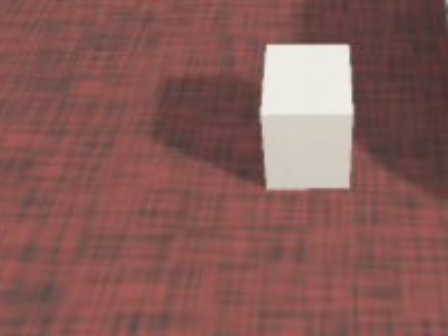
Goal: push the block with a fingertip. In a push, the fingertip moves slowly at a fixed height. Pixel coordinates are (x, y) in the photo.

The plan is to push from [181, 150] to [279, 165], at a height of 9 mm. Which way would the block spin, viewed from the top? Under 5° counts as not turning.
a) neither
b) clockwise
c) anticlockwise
c
